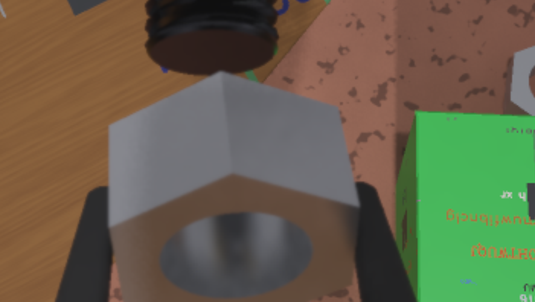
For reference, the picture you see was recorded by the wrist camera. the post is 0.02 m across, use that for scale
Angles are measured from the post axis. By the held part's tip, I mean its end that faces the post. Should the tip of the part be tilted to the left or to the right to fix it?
The tip should be tilted to the right.
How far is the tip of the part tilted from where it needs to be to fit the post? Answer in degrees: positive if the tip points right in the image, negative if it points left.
-4°
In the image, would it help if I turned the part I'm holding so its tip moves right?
Yes
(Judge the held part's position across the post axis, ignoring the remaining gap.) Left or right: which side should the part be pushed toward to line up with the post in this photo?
left
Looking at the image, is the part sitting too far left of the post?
No
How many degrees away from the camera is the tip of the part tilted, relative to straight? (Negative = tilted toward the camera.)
22°
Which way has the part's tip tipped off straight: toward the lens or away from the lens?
Away from the lens, by 22°.
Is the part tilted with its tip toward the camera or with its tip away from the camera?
It's tilted 22° with its tip away from the camera.
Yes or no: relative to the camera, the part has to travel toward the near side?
Yes
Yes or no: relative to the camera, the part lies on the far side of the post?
Yes
